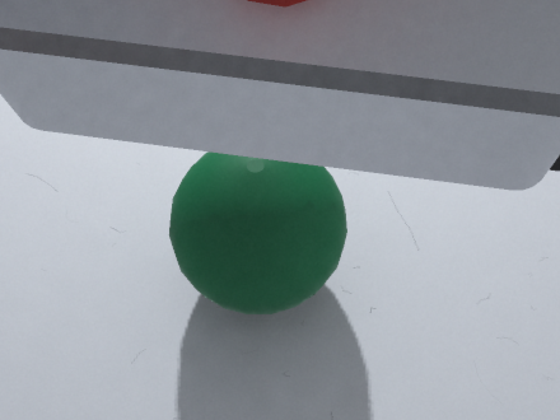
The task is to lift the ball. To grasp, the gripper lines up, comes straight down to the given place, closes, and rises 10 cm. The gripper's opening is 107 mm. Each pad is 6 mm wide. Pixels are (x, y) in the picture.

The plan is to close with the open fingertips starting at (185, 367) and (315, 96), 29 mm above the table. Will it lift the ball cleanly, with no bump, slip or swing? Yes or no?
Yes
